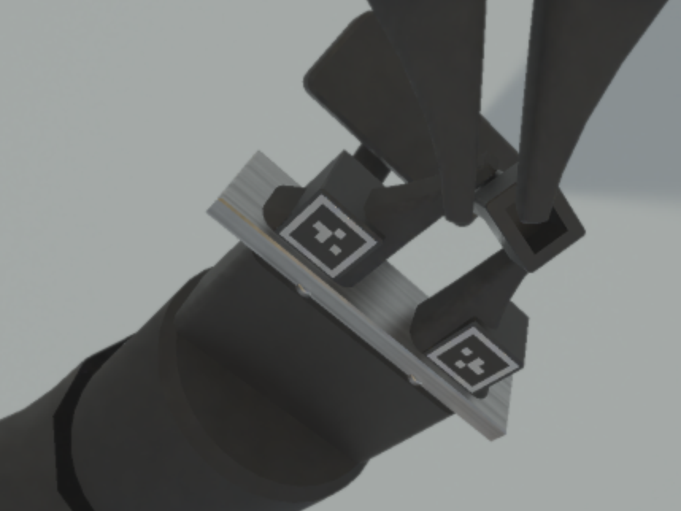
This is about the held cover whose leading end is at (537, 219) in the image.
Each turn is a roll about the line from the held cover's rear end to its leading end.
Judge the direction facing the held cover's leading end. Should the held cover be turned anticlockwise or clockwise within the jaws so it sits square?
anticlockwise
